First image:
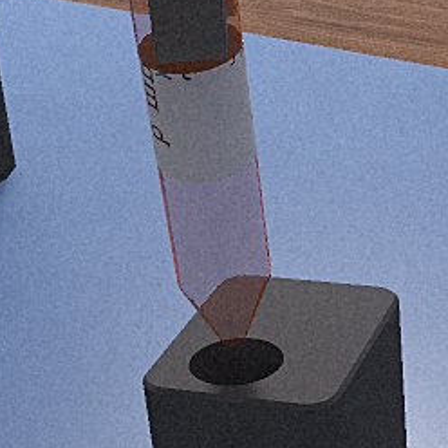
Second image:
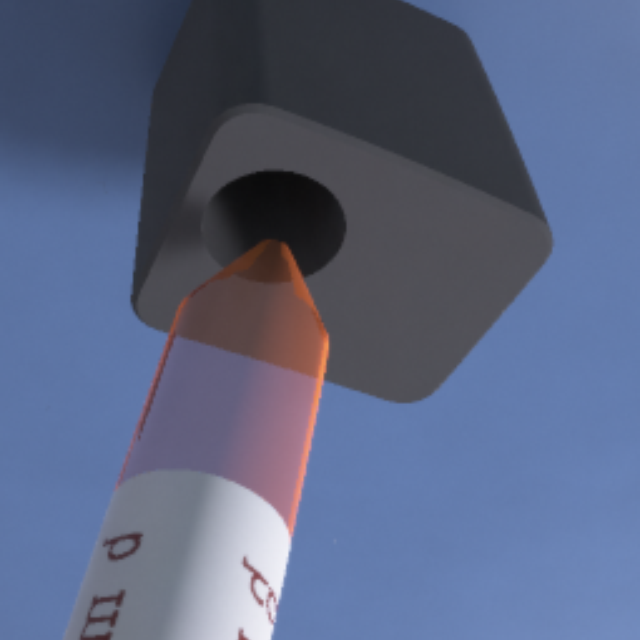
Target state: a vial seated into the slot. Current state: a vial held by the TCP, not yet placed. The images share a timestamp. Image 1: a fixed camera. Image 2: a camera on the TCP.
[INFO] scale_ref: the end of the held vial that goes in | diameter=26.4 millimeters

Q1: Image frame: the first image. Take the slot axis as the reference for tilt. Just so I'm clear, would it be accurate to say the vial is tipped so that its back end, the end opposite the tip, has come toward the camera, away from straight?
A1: Yes
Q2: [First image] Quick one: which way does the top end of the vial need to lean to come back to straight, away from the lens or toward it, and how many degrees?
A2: Away from the lens, 11°
